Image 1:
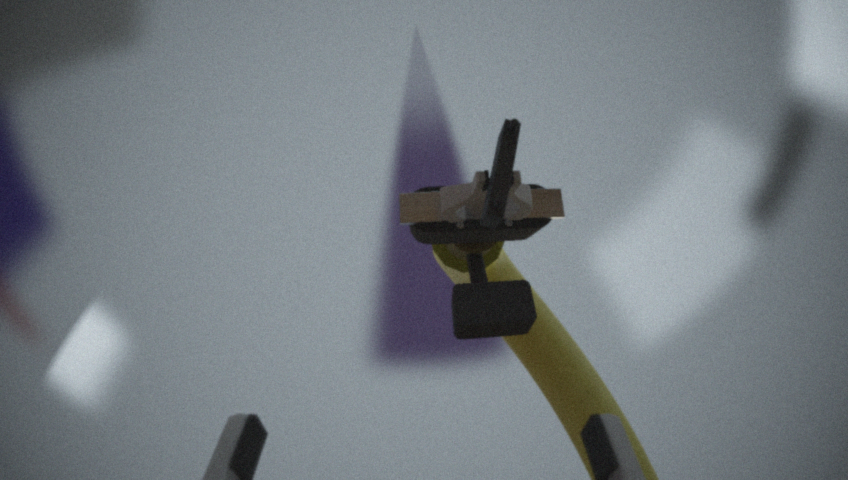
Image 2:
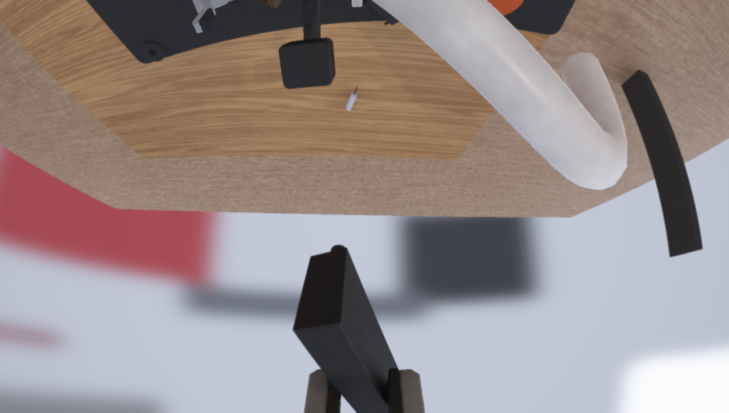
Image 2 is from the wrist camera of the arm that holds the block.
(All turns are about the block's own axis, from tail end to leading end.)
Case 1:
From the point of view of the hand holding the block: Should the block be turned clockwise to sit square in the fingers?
Yes
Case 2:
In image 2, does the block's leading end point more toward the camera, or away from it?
Away
